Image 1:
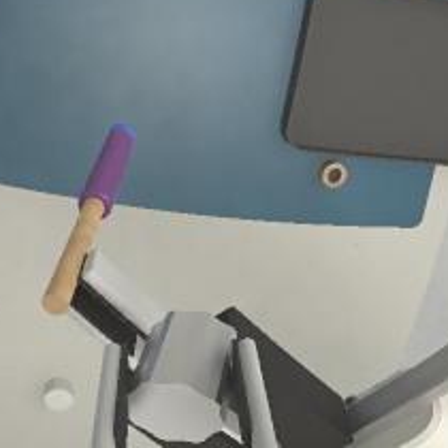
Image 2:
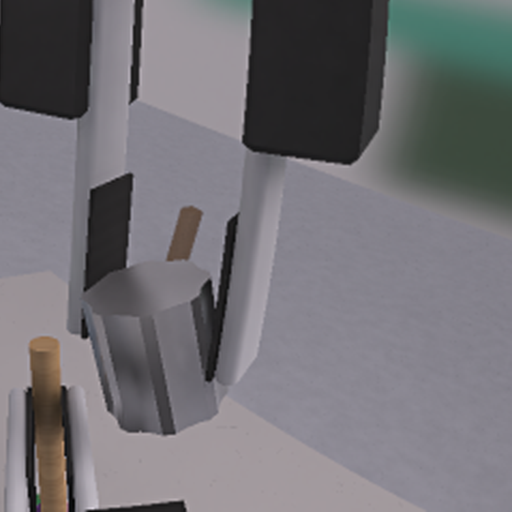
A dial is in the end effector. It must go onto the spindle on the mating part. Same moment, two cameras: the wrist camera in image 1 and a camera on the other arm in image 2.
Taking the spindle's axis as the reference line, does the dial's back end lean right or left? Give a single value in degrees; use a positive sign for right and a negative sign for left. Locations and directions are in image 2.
-10
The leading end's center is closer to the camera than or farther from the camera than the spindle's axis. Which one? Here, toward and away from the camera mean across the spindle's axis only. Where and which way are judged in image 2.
closer
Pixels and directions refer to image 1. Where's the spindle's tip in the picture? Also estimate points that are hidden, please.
(54, 305)
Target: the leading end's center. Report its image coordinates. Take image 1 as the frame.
(195, 340)
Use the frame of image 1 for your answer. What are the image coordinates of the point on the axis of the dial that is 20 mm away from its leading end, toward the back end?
(173, 413)
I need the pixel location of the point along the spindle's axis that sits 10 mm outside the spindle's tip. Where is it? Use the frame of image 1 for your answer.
(42, 334)
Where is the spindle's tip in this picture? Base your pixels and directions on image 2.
(44, 343)
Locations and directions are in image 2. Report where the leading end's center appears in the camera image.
(167, 400)
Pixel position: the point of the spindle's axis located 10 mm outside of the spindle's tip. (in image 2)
(41, 295)
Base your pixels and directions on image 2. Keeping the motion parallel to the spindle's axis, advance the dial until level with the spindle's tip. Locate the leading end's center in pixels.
(167, 409)
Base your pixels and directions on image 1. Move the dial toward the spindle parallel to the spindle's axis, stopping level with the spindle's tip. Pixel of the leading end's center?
(195, 335)
